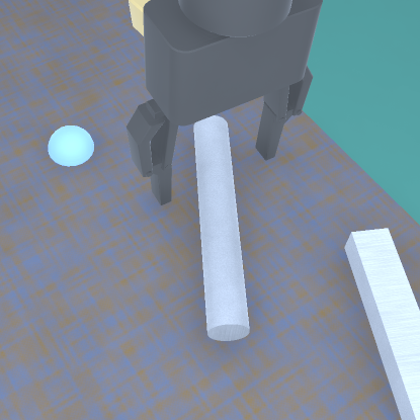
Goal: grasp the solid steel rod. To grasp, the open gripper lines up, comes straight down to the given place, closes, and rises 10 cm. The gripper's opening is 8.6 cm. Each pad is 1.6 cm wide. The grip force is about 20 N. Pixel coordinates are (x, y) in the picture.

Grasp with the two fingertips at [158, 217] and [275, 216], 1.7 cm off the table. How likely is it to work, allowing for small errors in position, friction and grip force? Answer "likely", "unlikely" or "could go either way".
could go either way
